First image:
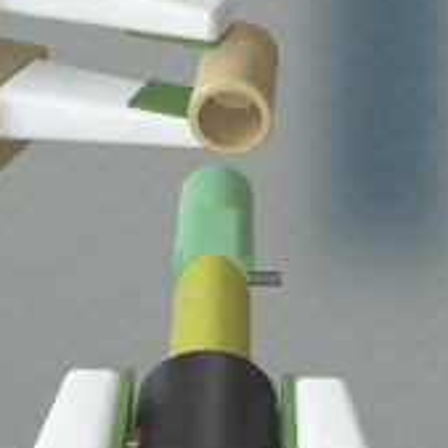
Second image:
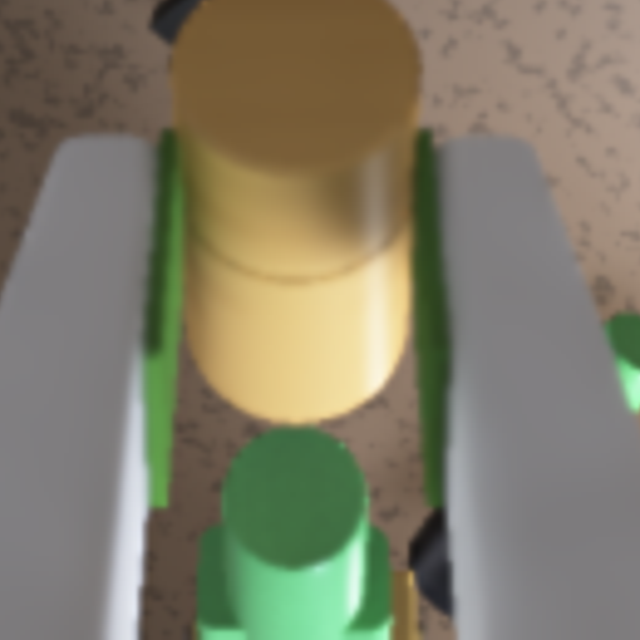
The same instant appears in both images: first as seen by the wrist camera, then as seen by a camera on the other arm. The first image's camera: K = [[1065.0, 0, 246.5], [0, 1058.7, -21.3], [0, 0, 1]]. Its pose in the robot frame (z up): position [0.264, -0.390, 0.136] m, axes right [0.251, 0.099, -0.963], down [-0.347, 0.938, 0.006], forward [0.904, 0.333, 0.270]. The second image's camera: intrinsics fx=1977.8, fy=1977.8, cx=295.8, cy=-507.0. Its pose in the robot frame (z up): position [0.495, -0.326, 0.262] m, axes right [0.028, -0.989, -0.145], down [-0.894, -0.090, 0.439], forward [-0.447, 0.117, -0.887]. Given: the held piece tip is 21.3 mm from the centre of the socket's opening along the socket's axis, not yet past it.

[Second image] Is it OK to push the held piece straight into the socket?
No. Swing the held piece's rear end 4° closer to the camera, pivoting on its tip. Then slide it straight in.
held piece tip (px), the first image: (217, 194)
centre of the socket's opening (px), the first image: (230, 119)
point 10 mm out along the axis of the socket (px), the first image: (224, 152)
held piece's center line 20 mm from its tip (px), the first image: (212, 288)
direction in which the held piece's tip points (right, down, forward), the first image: [0.00, -0.35, 0.94]
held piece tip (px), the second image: (295, 496)
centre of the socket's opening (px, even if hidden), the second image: (296, 317)
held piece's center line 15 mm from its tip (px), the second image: (294, 585)
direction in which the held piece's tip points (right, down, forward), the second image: [0.01, -0.75, -0.66]
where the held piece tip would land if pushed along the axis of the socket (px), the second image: (294, 318)
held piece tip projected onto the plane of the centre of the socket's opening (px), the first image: (229, 119)
